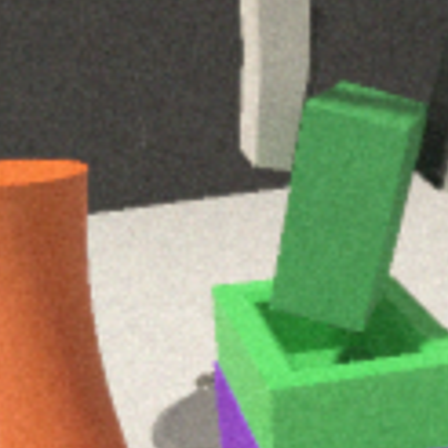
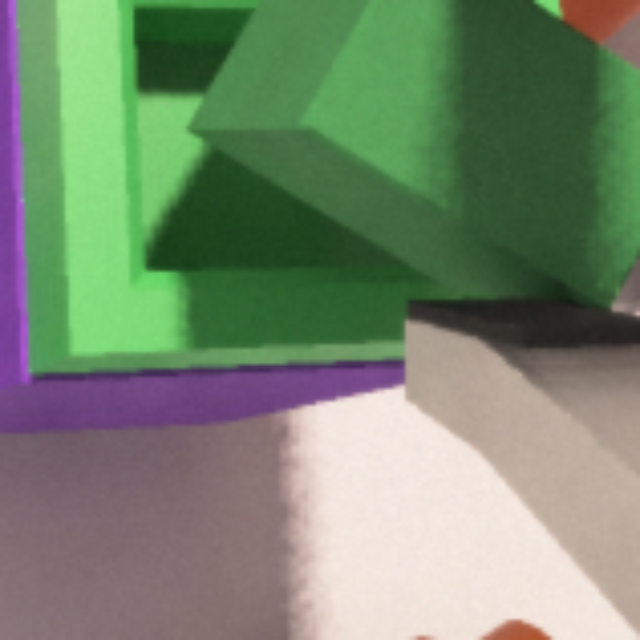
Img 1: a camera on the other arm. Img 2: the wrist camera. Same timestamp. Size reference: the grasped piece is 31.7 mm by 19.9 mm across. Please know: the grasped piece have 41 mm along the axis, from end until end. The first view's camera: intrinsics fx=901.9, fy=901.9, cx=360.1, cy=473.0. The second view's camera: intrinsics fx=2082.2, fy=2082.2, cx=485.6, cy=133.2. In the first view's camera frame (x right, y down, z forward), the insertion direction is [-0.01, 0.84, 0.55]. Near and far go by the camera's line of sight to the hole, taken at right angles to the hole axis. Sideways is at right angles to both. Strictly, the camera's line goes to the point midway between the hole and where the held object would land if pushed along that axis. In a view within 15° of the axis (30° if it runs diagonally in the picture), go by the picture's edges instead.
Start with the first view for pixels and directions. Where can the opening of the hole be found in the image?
(334, 319)
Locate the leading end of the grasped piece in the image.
(330, 297)
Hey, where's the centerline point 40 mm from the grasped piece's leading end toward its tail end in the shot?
(371, 109)
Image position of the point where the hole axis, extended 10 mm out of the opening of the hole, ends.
(334, 276)
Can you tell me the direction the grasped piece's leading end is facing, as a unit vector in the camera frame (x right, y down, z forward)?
[-0.22, 0.83, 0.52]
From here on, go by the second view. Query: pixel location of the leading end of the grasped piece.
(364, 125)
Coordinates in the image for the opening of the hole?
(329, 133)
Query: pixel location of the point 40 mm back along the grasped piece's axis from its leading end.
(509, 123)
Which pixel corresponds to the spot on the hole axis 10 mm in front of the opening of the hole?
(362, 113)
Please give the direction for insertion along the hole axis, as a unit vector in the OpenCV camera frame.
[-0.40, 0.20, 0.90]
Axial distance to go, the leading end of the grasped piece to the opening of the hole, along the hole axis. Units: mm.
4.2 mm
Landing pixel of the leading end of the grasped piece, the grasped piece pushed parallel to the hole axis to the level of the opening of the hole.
(350, 133)
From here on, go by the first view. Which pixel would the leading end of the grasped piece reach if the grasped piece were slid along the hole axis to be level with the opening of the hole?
(330, 315)
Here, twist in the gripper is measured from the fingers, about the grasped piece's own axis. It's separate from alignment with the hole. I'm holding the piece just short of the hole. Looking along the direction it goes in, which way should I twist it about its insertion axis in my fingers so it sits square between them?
Counterclockwise
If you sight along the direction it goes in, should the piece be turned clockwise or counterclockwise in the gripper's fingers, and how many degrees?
Counterclockwise, 31 degrees
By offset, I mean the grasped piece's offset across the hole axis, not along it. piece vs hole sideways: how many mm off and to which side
0.8 mm, left
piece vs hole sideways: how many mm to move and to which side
0.8 mm, right
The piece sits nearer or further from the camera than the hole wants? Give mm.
Further, 2.2 mm.
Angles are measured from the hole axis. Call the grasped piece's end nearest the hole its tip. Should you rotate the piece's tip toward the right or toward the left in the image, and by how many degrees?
Toward the right, 12°
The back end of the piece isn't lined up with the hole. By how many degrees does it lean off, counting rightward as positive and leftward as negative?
+12°
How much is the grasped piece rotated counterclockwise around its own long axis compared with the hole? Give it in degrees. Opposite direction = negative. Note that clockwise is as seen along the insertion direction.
-31
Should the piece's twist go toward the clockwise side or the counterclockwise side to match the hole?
counterclockwise
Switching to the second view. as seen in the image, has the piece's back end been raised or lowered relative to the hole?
it's been lowered.
